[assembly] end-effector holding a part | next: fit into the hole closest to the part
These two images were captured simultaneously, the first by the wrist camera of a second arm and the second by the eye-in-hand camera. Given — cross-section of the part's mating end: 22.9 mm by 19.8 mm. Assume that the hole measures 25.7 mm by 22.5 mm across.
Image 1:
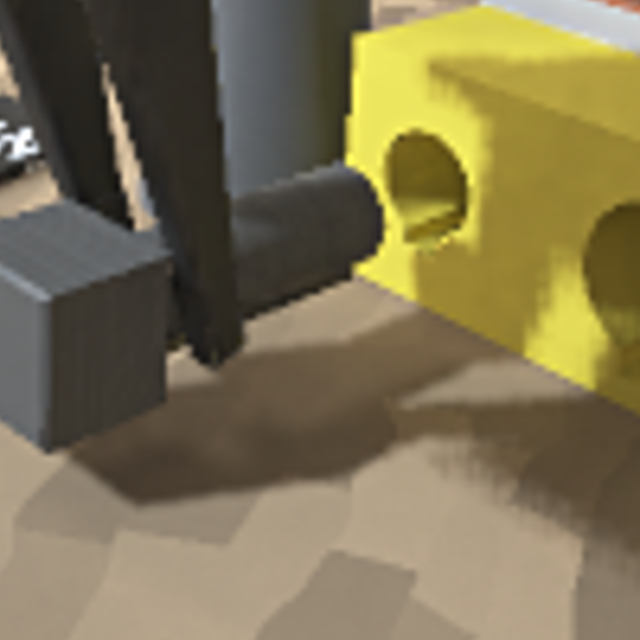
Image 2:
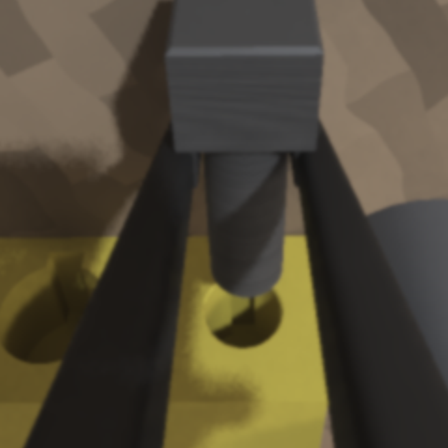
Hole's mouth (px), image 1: [425, 186]
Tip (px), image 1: [352, 211]
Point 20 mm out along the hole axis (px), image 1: [357, 210]
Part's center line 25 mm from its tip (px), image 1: [259, 246]
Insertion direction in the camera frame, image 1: [0.70, -0.14, 0.70]
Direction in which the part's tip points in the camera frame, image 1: [0.70, -0.15, 0.70]
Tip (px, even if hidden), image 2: [246, 267]
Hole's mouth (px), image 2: [242, 309]
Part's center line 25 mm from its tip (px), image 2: [246, 208]
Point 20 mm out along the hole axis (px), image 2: [242, 269]
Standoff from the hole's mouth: 20 mm
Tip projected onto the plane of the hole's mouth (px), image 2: [246, 307]
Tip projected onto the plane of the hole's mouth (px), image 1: [420, 187]

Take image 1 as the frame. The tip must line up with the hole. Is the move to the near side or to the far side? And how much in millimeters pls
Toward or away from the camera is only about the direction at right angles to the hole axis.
Near side, 1 mm

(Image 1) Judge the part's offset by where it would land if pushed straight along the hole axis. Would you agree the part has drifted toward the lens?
No

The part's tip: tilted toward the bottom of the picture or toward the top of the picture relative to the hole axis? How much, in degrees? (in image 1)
0°

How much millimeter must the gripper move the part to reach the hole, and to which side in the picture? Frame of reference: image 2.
1 mm to the left
